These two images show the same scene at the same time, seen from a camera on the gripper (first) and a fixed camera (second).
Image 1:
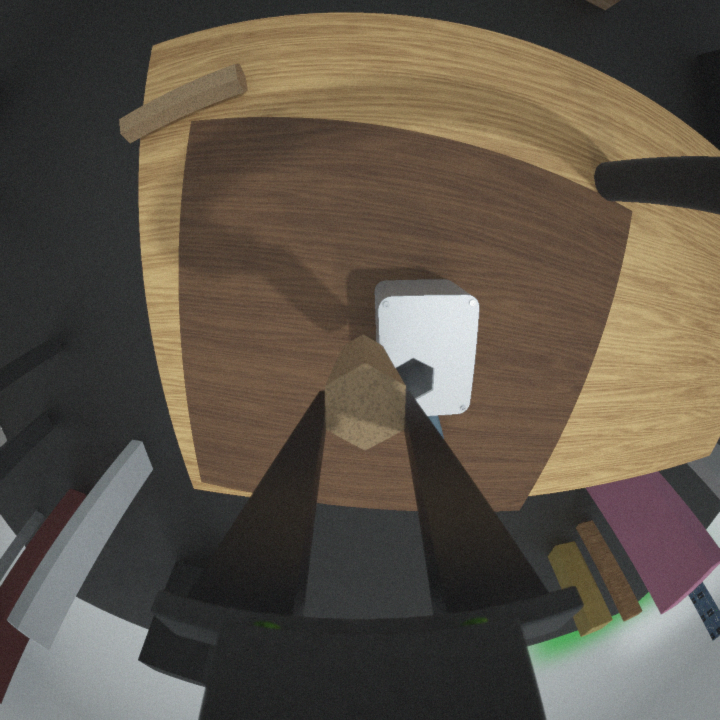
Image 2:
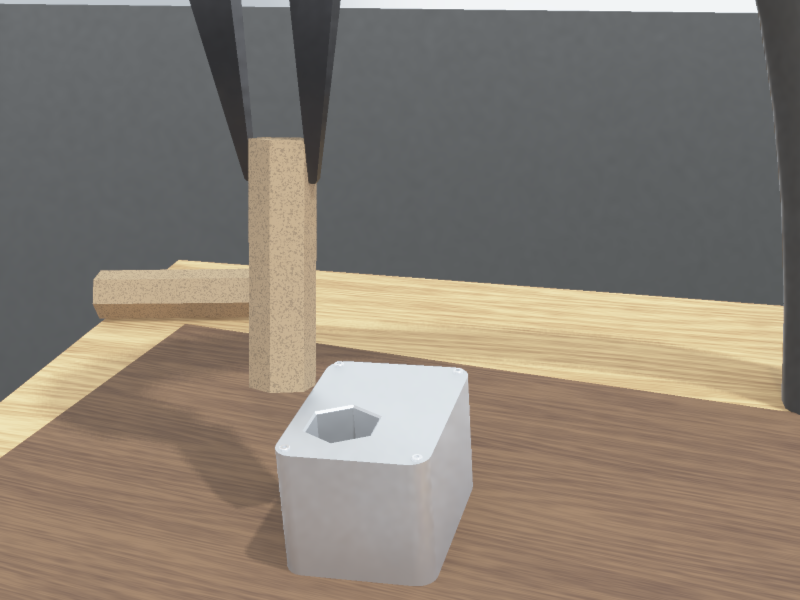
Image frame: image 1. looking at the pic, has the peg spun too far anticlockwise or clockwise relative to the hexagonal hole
clockwise

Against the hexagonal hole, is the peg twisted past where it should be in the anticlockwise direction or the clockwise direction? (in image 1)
clockwise

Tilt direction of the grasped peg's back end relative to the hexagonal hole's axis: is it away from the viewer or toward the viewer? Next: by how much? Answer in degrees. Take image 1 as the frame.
Toward, 14 degrees

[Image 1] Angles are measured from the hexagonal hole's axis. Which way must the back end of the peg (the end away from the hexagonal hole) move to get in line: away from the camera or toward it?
Away from the camera

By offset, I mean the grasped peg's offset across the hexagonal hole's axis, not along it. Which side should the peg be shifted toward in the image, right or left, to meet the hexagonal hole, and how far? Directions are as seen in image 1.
Right, 32.7 mm

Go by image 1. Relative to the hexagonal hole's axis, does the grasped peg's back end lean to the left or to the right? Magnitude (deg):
Right, 3 degrees

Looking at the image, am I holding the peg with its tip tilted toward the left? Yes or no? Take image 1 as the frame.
Yes

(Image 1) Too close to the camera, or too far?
Too close.
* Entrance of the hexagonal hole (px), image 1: [412, 380]
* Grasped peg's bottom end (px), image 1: [363, 357]
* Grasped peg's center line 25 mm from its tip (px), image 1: [363, 363]
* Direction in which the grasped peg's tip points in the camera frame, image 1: [0.00, -0.16, 0.99]
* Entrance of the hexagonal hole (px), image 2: [342, 423]
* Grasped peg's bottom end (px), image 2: [282, 386]
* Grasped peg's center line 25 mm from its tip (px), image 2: [282, 335]
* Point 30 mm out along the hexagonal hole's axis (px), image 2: [337, 365]
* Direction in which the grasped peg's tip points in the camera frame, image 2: [-0.01, 0.99, 0.16]
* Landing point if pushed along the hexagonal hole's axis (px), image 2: [283, 396]
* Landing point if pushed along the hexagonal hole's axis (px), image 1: [362, 354]

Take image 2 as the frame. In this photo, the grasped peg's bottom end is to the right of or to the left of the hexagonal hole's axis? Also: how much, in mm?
Left, 26.7 mm
